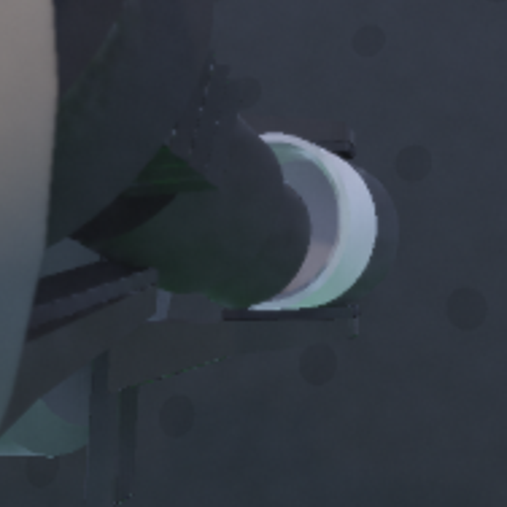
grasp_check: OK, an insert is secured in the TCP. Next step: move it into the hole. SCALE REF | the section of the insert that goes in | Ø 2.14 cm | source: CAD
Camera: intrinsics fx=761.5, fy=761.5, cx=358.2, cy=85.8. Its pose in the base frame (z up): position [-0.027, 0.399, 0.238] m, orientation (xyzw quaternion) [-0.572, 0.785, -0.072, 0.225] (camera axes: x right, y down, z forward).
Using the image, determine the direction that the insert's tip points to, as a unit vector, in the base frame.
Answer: [-0.23, -0.08, -0.97]

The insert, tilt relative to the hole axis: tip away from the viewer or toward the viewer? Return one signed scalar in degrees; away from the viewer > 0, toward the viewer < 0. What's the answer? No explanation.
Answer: -11

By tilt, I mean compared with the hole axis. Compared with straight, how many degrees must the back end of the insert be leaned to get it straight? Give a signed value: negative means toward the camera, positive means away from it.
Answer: -11°

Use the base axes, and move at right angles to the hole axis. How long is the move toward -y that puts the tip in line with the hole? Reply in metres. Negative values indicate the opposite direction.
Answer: +0.0017

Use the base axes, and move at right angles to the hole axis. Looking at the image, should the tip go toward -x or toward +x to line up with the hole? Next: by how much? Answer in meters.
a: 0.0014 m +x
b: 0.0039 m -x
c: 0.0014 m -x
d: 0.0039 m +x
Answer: d

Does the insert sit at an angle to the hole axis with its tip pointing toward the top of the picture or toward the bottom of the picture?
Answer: down

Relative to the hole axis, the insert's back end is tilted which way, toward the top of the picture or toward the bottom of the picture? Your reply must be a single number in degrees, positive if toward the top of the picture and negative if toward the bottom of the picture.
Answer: +17

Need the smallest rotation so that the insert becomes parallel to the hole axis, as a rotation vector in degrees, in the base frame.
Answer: [1, -20, 1]

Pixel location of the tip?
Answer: (254, 244)

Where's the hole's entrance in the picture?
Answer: (267, 219)

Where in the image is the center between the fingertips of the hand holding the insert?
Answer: (132, 89)

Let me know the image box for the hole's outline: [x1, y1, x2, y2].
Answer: [201, 147, 336, 294]

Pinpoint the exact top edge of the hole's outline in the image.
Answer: (280, 147)

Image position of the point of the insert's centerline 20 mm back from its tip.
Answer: (183, 191)

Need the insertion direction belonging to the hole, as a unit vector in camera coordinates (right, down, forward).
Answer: [0.29, 0.24, 0.93]

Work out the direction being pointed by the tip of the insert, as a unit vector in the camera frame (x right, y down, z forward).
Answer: [0.39, 0.53, 0.75]

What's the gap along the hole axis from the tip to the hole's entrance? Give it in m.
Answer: 0.0036 m

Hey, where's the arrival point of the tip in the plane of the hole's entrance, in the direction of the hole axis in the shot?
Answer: (263, 245)

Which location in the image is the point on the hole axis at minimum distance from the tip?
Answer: (258, 217)

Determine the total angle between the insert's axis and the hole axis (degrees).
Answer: 20 deg
